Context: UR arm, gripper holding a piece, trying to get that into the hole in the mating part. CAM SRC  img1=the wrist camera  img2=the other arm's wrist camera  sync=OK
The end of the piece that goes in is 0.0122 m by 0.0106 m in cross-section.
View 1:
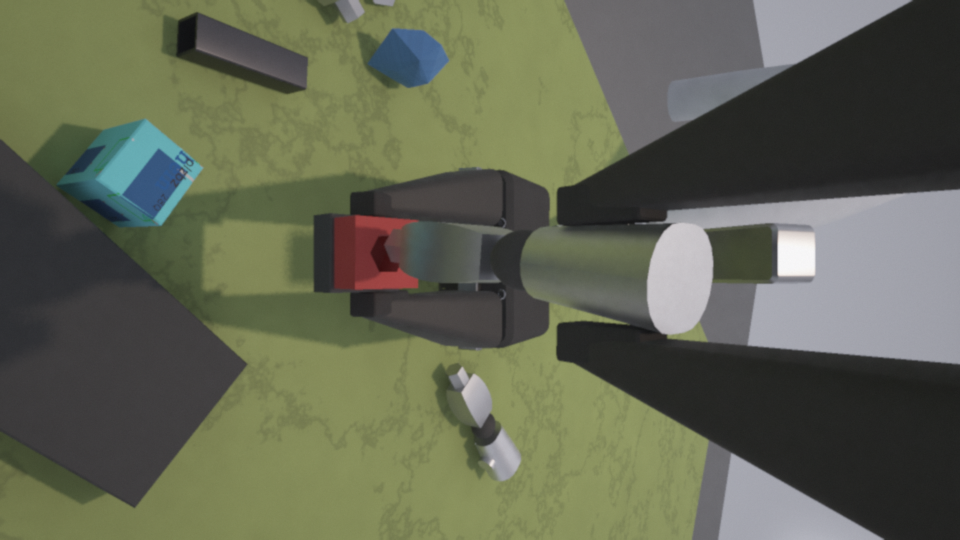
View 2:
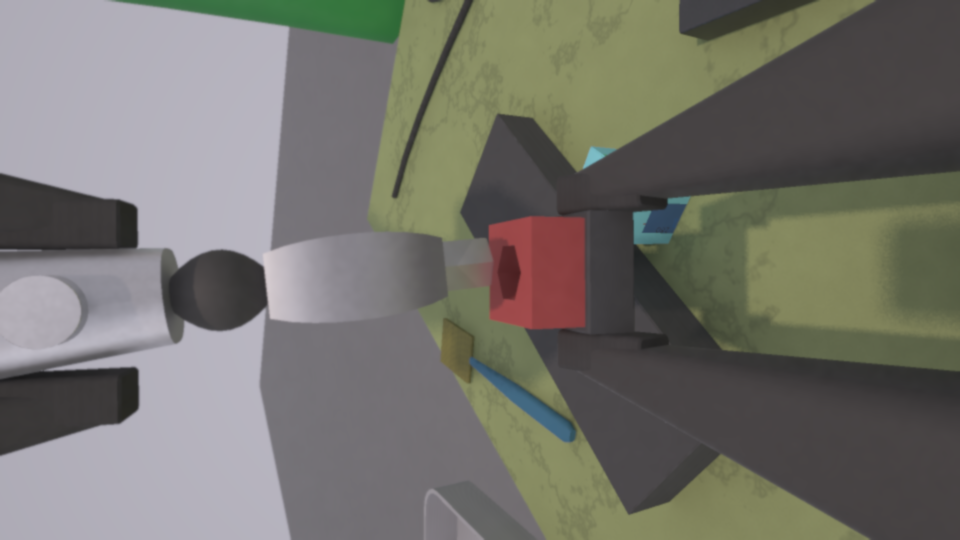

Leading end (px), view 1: x=399, y=245
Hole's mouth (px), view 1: x=388, y=253
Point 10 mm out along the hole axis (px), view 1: x=406, y=252
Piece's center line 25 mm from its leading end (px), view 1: x=450, y=251
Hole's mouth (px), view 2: x=508, y=272
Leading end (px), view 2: x=484, y=261
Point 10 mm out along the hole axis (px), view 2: x=466, y=272
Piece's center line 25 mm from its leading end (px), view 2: x=372, y=274
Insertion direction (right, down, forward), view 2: [0.94, -0.01, 0.34]
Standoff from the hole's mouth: 0.0058 m
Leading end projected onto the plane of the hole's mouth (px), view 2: x=508, y=261
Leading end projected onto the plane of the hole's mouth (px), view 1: x=388, y=245
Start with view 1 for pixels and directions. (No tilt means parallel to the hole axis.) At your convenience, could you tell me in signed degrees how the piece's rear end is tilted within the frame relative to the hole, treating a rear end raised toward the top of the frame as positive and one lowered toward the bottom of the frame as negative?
-6°
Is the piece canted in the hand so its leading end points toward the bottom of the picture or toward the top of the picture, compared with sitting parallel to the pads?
Up
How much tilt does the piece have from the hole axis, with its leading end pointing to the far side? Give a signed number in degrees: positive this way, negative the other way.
1
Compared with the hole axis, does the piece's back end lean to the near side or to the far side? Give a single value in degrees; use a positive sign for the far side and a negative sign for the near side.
-1
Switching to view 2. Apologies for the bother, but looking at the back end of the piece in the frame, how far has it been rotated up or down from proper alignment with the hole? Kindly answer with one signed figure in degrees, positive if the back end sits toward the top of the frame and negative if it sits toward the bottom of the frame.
-6°
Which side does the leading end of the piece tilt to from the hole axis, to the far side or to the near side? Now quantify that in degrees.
0°
